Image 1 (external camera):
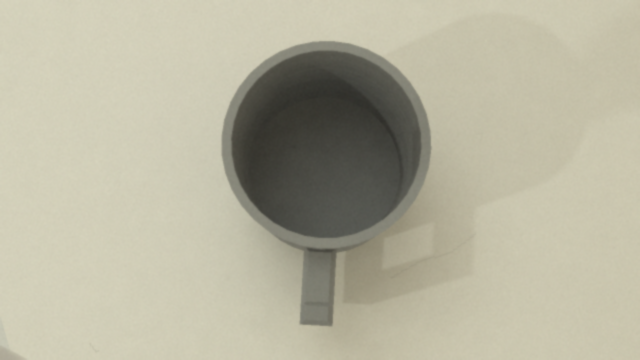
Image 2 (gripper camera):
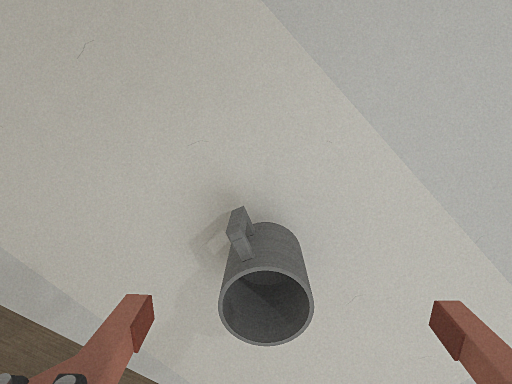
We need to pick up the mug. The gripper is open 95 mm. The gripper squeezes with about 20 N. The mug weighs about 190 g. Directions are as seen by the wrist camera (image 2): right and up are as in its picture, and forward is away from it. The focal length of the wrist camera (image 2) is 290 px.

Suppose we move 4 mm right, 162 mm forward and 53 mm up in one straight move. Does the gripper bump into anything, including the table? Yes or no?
No
